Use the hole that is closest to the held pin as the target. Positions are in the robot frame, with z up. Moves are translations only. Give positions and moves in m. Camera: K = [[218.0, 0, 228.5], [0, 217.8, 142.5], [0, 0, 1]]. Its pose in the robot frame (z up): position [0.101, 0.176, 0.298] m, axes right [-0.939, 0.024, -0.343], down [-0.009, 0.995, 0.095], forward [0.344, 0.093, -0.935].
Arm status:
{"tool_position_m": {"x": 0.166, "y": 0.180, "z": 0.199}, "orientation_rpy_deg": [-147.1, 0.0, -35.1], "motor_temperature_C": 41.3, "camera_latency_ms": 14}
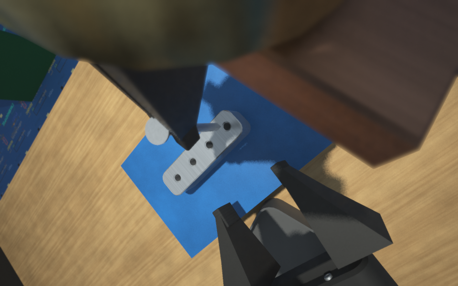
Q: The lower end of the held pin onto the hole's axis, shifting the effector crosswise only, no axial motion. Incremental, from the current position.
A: {"x": -0.001, "y": 0.000, "z": 0.000}
